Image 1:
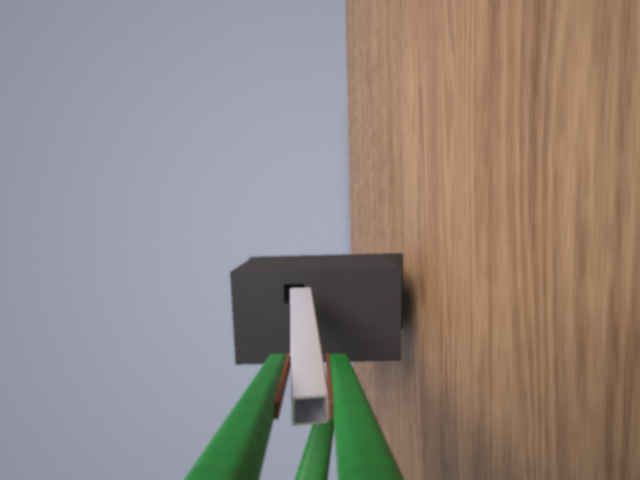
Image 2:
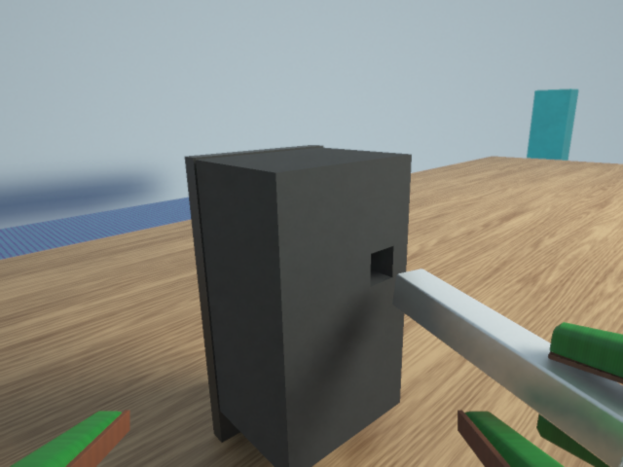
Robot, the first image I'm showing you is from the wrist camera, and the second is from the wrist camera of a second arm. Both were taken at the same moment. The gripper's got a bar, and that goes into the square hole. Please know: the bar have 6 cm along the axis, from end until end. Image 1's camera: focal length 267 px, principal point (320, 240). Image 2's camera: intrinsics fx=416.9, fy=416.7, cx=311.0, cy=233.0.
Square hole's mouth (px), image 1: (293, 293)
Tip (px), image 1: (300, 297)
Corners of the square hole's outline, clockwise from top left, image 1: (283, 284), (303, 283), (304, 303), (284, 303)
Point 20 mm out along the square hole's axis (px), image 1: (289, 307)
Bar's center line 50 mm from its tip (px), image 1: (307, 381)
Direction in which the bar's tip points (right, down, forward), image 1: [-0.11, -0.30, 0.95]
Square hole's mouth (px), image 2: (382, 266)
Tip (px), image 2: (407, 286)
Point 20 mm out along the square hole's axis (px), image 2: (441, 285)
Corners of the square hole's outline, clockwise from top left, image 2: (370, 253), (393, 245), (392, 277), (370, 286)
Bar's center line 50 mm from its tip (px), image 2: (583, 402)
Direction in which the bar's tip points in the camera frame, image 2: [-0.48, -0.34, 0.81]
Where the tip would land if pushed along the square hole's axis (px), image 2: (383, 278)
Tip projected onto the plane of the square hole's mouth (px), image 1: (302, 291)

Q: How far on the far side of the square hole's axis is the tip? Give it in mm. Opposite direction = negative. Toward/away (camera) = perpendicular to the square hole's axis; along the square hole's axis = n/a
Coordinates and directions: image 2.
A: 2.7

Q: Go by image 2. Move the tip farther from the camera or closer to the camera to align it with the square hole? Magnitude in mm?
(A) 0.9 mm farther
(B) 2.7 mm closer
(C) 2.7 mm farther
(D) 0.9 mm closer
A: B

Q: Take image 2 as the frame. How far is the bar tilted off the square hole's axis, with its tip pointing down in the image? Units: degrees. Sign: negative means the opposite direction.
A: -11

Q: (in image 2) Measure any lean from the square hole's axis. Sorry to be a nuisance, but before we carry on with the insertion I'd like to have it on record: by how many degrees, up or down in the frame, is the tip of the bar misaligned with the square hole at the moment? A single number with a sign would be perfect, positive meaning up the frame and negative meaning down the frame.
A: +11°

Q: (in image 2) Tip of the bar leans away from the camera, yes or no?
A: Yes

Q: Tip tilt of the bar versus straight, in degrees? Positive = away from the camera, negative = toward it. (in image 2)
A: +8°

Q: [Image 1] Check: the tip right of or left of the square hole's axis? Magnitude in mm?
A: Right, 3.8 mm

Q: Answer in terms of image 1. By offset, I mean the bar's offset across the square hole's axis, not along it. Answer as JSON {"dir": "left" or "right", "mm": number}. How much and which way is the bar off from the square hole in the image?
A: {"dir": "right", "mm": 3.8}

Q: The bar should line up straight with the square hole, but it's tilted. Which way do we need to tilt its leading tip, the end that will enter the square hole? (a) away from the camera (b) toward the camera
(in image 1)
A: a

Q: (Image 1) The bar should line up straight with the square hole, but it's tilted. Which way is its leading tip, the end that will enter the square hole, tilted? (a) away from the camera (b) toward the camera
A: b
